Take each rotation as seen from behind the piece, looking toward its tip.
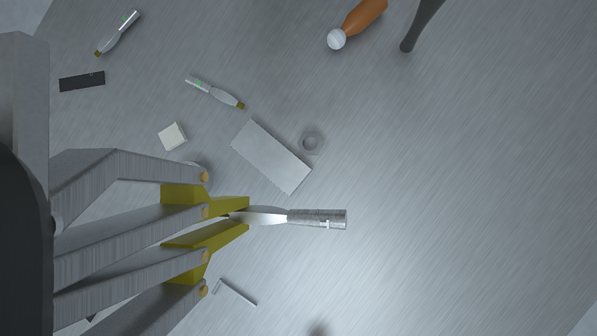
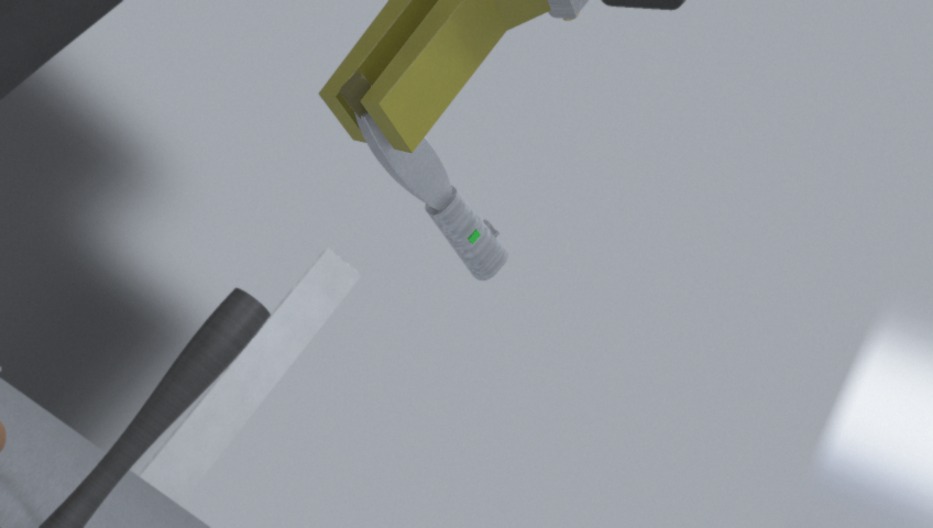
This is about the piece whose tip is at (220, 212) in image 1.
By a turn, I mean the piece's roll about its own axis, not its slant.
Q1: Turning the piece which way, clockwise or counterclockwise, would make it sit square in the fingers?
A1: clockwise

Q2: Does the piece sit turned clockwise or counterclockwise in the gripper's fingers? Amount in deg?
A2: 13° counterclockwise

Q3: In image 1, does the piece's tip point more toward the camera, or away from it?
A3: away
